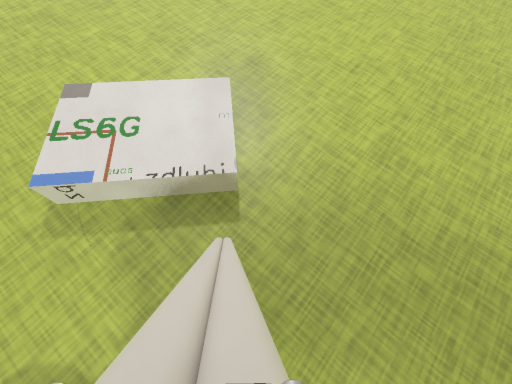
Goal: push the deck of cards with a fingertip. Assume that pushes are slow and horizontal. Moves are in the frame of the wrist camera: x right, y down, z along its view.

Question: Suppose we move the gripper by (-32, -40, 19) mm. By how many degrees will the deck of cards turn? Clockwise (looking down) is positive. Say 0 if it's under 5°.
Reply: 0

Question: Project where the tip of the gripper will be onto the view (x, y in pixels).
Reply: (165, 163)

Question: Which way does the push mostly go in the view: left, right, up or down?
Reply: up

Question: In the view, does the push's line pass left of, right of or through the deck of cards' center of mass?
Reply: Through it

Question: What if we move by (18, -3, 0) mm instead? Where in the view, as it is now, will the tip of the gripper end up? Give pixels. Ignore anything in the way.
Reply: (266, 244)

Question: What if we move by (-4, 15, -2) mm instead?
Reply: (214, 289)

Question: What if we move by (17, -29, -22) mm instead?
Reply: (266, 180)
